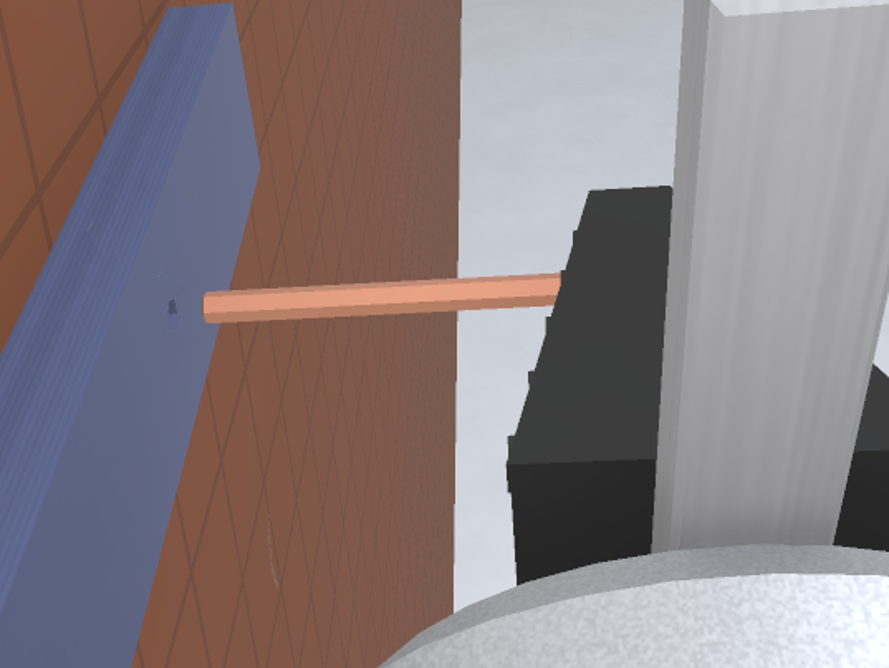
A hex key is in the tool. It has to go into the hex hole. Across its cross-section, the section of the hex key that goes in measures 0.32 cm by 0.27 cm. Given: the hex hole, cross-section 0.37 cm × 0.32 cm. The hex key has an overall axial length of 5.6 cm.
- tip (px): x=204, y=307
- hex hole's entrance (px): x=172, y=315
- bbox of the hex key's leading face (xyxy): [201, 292, 207, 322]
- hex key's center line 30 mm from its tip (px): x=505, y=291
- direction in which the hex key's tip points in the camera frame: [-0.99, 0.07, 0.11]
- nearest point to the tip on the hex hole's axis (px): x=203, y=314
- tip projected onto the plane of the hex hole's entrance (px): x=173, y=309
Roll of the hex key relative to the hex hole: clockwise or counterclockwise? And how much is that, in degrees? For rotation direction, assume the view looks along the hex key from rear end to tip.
counterclockwise, 13°
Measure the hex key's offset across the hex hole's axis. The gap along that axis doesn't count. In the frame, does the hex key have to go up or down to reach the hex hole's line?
It has to go down in the frame.
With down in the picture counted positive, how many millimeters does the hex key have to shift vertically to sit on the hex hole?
0.7 mm
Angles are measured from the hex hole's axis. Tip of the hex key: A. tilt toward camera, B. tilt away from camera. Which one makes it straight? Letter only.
B
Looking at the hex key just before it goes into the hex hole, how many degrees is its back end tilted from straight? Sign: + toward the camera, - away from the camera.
-2°
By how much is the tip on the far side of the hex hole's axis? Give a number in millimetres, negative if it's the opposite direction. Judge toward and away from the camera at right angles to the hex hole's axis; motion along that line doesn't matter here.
0.6
